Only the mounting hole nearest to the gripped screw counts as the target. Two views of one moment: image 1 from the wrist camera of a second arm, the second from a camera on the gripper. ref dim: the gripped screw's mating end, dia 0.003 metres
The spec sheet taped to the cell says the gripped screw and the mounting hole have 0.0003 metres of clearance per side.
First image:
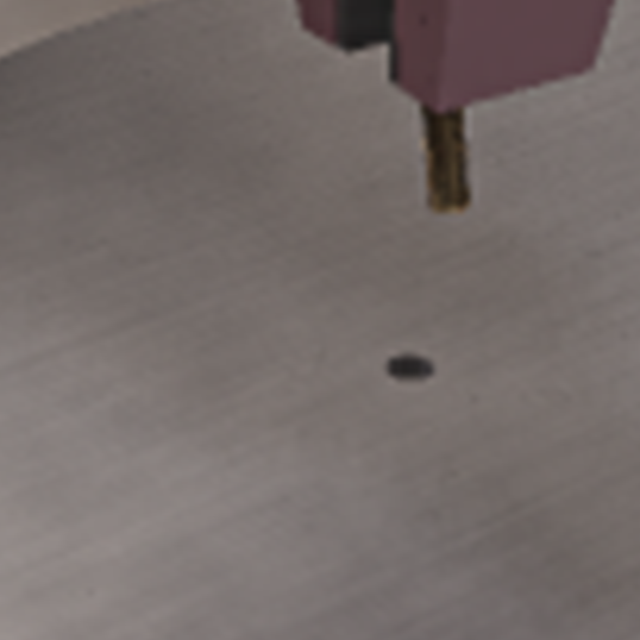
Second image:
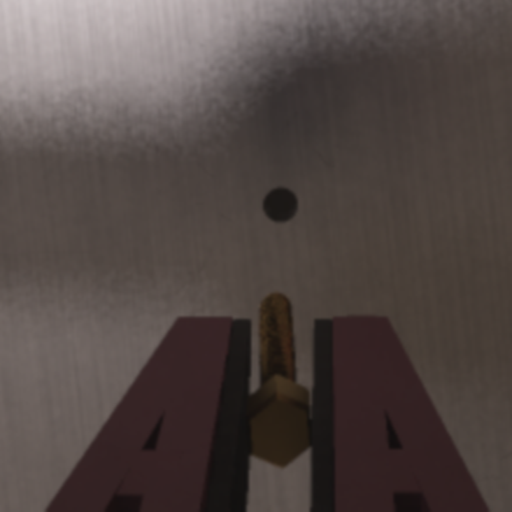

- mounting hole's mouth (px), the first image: [410, 368]
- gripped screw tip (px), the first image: [449, 205]
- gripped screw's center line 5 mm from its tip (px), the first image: [444, 141]
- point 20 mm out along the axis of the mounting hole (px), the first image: [419, 113]
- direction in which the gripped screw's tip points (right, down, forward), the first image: [0.11, 0.91, 0.39]
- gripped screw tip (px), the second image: [275, 308]
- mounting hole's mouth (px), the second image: [280, 205]
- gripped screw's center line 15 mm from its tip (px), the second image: [279, 416]
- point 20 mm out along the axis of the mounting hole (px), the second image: [269, 332]
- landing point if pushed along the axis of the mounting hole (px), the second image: [281, 234]
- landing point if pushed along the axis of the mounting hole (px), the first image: [443, 356]
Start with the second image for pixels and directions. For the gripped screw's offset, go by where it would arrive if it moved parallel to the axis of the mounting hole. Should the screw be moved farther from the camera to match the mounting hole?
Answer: No
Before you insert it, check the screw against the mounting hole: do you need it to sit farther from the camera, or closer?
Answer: Closer
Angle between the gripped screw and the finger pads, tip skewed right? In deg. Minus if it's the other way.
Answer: -4
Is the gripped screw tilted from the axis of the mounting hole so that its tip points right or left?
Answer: left
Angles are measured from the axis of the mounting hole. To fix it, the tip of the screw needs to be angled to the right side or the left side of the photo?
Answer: It needs to be angled to the right side.
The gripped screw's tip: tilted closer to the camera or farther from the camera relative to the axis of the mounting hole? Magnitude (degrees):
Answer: farther, 5 degrees
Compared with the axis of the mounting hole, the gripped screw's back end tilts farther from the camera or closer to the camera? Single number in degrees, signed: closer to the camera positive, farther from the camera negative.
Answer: +5
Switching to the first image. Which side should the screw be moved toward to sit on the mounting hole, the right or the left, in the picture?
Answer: left
